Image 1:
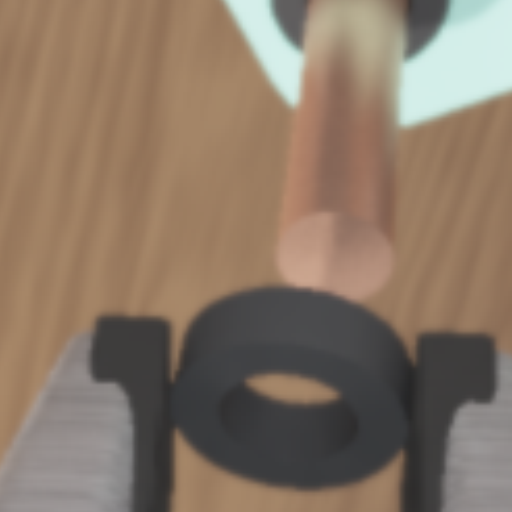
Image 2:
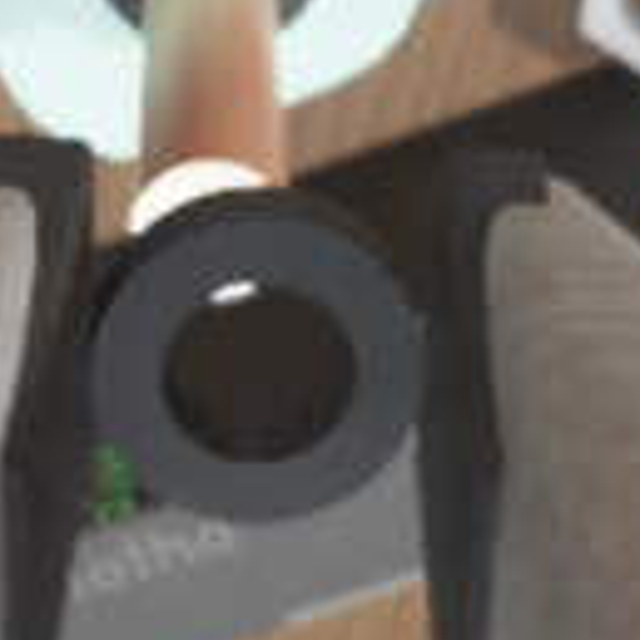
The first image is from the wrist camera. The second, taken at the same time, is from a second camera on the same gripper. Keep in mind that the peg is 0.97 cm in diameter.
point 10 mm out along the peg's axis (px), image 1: (327, 336)
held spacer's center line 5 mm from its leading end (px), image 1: (289, 410)
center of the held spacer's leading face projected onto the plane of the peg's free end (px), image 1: (307, 263)

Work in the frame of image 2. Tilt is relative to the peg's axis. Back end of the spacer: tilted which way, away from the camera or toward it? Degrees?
Toward the camera, 9°

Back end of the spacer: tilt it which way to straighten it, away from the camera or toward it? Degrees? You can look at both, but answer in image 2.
Away from the camera, 9°
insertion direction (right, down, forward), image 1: [0.13, -0.60, 0.79]
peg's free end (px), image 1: (334, 258)

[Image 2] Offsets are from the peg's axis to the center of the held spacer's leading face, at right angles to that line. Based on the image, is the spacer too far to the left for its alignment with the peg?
No

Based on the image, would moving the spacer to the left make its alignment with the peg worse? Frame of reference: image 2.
No
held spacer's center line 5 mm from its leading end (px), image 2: (258, 368)
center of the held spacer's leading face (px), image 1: (296, 360)

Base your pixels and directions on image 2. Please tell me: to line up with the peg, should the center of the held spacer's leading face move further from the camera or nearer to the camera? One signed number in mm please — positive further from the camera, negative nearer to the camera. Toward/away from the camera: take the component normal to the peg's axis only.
0.6
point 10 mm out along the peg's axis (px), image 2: (212, 319)
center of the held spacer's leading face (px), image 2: (252, 331)
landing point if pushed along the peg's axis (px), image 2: (248, 221)
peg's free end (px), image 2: (211, 231)
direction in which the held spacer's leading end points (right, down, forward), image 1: [0.16, -0.72, 0.68]
